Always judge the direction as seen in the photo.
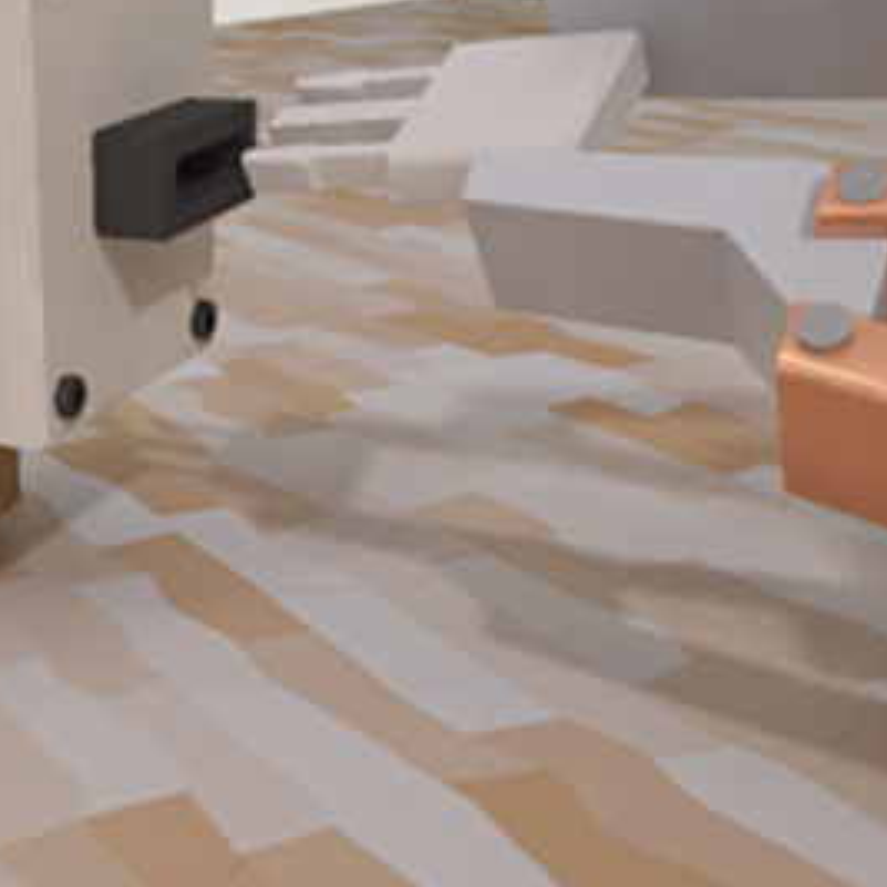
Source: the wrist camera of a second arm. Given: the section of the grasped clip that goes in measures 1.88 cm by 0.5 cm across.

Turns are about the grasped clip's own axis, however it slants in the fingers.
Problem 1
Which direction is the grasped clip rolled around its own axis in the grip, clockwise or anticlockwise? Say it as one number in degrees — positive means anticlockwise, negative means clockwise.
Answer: -18
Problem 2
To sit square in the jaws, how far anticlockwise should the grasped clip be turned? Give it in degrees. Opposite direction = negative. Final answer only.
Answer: 18
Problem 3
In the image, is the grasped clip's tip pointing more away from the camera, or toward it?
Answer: Away
